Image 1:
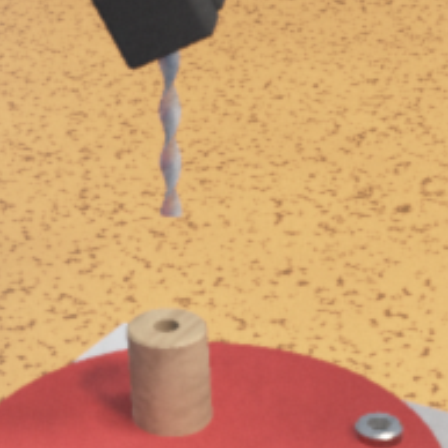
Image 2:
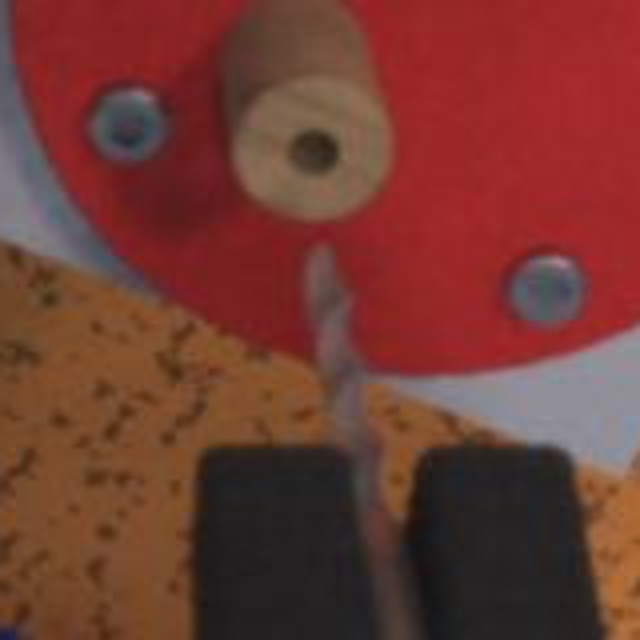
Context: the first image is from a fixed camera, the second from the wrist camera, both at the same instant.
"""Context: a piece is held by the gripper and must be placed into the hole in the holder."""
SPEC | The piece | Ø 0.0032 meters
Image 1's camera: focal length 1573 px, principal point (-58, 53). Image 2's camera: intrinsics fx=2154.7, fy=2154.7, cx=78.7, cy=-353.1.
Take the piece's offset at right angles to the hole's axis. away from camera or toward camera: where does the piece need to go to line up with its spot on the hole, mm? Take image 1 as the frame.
toward camera, 1.0 mm
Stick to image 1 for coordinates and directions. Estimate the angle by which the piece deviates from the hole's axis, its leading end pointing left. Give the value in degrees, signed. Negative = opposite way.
3
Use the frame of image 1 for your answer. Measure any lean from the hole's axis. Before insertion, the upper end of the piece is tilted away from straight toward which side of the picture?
Right
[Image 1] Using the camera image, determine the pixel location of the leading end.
(170, 215)
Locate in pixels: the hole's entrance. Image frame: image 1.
(166, 325)
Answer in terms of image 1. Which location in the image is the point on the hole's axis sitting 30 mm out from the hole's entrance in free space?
(153, 138)
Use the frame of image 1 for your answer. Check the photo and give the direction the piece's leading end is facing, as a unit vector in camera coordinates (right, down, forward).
[0.06, 0.95, 0.32]
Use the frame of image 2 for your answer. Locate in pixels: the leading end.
(322, 265)
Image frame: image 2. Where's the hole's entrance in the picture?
(313, 153)
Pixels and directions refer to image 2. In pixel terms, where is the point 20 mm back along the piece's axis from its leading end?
(357, 444)
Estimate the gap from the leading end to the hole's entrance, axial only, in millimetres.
17.5
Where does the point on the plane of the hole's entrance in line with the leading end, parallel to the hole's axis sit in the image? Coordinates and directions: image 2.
(296, 134)
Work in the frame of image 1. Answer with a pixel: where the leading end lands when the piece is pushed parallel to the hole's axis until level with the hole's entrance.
(178, 322)
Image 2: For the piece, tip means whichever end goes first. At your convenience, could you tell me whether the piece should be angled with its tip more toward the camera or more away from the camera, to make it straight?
Toward
